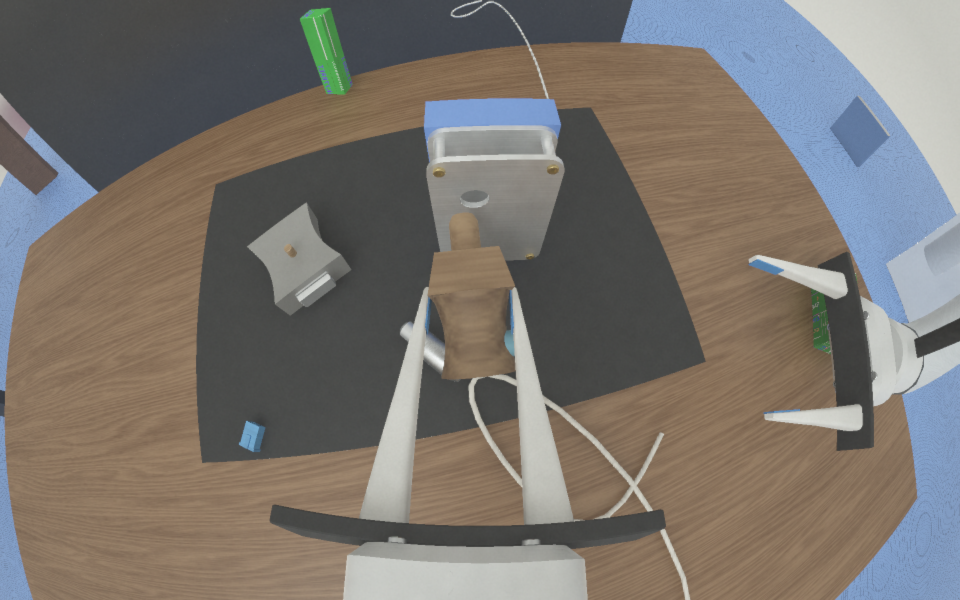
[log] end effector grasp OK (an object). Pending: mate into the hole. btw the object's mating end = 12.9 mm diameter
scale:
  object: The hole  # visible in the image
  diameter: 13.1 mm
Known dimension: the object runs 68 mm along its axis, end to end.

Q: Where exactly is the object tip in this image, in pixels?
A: [462, 216]

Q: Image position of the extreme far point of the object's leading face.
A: [462, 219]

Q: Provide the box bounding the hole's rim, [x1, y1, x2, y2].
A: [460, 190, 488, 207]

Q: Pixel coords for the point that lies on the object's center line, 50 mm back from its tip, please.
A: [475, 330]

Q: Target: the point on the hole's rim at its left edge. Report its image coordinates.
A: [460, 199]

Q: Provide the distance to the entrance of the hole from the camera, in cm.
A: 17.2 cm

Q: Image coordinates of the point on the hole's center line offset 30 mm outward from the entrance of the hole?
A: [477, 257]

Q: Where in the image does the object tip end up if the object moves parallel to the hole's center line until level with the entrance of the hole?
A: [462, 199]

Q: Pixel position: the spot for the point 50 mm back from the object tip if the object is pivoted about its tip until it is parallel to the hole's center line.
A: [467, 325]

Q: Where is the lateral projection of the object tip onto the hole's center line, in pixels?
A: [475, 216]

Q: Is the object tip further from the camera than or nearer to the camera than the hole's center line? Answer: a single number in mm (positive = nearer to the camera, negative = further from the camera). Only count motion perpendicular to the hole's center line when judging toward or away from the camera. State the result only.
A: 0.6

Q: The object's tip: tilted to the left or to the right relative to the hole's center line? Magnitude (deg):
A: left, 3.6 degrees

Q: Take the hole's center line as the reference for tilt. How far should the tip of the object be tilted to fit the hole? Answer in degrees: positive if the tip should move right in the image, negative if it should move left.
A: +3.6°

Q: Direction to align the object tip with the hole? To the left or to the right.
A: right

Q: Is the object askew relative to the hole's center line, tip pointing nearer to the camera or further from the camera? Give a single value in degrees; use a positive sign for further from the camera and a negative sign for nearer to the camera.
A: -14.5

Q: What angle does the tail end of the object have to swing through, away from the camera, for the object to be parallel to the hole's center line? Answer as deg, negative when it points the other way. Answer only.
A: -14.5
